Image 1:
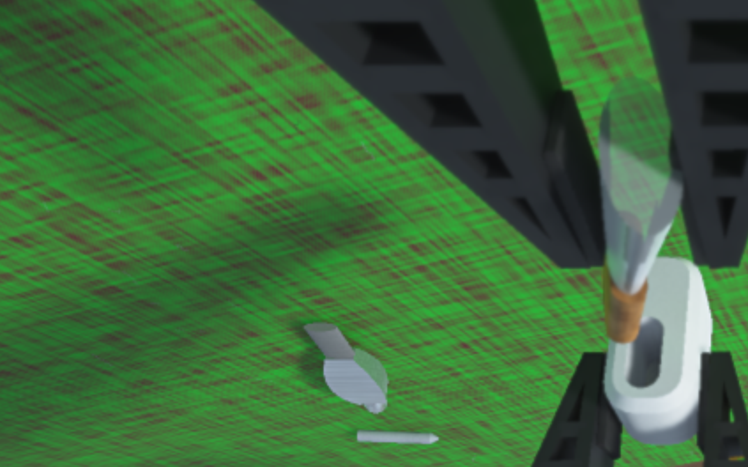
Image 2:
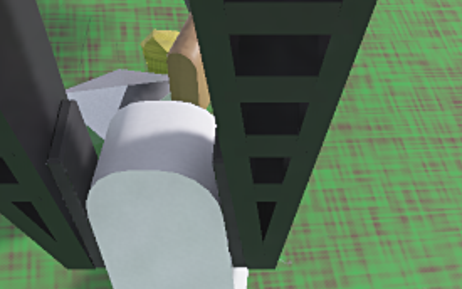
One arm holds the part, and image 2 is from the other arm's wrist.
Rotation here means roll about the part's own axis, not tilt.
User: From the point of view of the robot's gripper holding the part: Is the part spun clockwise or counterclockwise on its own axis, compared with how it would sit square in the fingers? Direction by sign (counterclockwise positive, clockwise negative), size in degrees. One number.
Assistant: 7.3
